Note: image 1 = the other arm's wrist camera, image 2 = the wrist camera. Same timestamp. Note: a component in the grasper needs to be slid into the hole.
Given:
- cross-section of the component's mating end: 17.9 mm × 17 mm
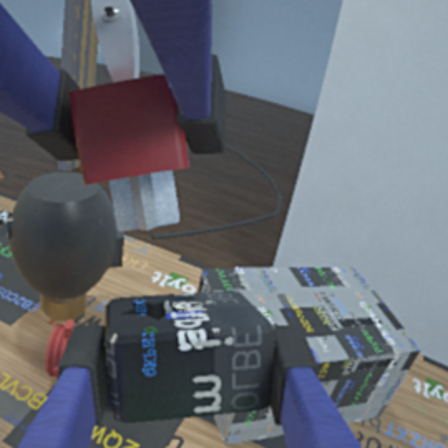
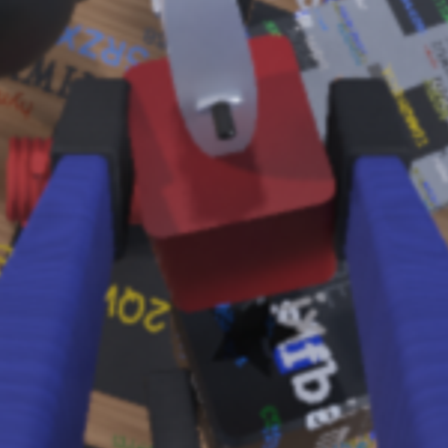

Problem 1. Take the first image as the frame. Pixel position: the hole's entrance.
(154, 308)
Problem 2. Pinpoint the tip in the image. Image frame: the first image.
(149, 225)
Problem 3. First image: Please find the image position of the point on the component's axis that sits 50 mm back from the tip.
(122, 56)
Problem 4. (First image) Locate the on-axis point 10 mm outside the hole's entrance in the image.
(153, 274)
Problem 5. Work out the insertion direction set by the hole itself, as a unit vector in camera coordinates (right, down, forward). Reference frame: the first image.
[0.02, 0.94, 0.34]
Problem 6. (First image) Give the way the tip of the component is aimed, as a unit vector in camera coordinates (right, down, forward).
[0.15, 0.93, 0.35]
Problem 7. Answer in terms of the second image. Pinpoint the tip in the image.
(246, 255)
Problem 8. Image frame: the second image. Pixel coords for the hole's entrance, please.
(252, 332)
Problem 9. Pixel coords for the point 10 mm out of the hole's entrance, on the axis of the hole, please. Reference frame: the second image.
(254, 311)
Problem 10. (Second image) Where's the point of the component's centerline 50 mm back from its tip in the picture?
(213, 85)
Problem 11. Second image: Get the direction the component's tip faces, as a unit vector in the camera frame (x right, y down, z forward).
[0.16, 0.63, 0.76]
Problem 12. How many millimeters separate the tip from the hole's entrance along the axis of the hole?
23.5 mm
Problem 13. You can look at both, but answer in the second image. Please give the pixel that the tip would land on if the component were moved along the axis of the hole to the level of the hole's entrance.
(243, 311)
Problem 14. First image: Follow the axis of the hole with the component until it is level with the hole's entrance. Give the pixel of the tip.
(152, 303)
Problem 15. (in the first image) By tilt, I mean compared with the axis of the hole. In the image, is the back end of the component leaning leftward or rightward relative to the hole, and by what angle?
Leftward, 7°
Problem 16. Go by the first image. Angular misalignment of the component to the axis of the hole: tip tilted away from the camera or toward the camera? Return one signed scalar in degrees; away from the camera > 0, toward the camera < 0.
0
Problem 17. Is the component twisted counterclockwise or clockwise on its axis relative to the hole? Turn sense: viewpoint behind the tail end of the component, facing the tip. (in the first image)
clockwise
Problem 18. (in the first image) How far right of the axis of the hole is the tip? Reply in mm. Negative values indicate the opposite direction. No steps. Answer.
-0.5
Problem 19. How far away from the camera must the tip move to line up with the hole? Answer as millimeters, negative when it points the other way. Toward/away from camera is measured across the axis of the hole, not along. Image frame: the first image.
-5.2
